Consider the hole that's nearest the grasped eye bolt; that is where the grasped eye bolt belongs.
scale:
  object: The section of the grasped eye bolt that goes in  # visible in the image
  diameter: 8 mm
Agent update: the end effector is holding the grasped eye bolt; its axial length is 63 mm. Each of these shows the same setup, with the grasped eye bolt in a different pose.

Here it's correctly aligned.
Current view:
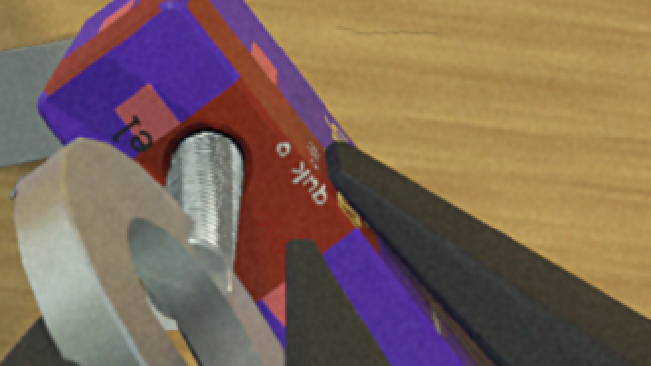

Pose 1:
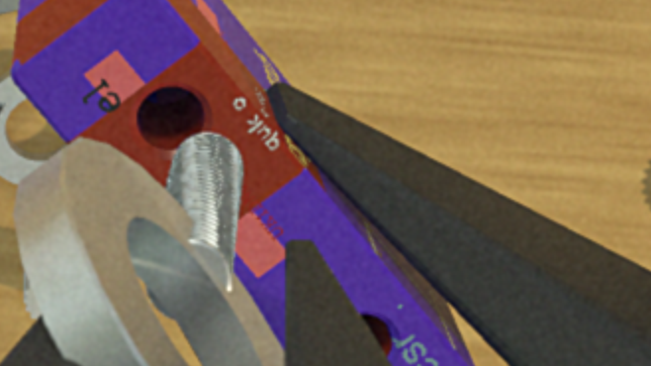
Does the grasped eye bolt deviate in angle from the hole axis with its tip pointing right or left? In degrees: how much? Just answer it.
right, 6°
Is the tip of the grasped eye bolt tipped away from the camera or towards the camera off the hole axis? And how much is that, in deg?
away, 8°
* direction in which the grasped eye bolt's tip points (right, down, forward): [0.01, -0.10, 1.00]

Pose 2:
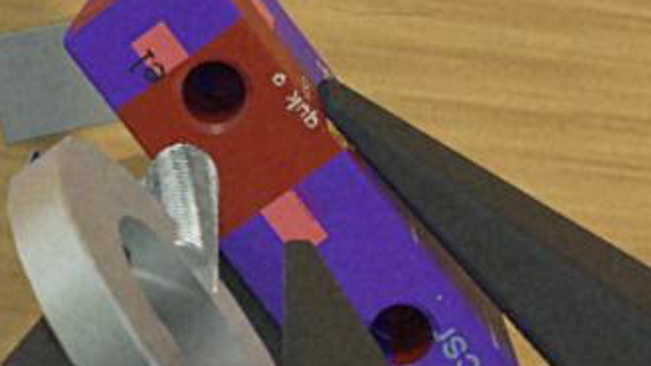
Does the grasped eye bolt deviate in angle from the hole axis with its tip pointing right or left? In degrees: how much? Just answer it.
left, 2°
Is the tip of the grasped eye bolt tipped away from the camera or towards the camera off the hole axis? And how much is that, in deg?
away, 2°
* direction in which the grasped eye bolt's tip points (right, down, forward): [-0.04, -0.06, 1.00]

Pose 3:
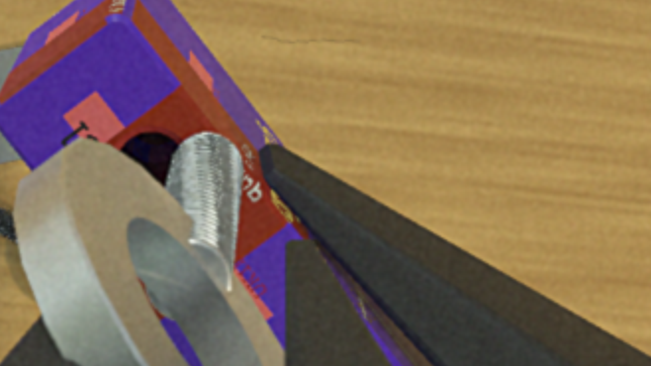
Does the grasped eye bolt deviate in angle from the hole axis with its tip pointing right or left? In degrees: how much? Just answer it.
right, 3°
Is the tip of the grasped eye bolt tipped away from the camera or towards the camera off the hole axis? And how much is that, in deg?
towards, 1°
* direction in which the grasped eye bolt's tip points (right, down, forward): [0.01, -0.10, 1.00]

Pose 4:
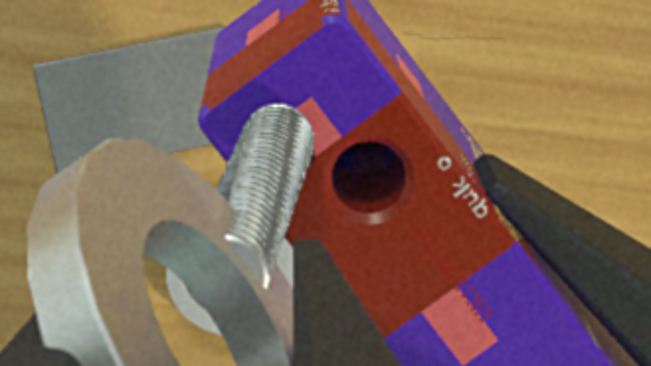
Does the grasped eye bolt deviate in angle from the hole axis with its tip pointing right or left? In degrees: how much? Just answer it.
right, 8°
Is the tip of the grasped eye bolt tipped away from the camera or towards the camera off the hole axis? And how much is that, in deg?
towards, 5°
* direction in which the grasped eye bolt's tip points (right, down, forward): [0.14, -0.18, 0.97]
